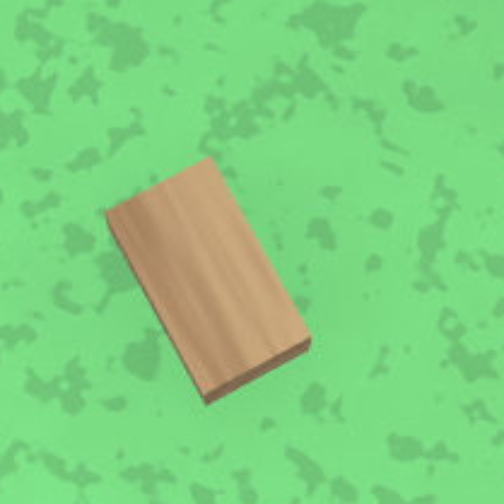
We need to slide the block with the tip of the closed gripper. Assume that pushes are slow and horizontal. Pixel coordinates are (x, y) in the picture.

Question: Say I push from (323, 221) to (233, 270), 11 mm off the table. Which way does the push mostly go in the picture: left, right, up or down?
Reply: left

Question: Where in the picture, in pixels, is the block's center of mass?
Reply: (207, 281)

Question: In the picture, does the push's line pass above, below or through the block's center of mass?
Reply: Through it

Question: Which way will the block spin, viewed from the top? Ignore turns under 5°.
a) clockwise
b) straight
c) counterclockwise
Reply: b
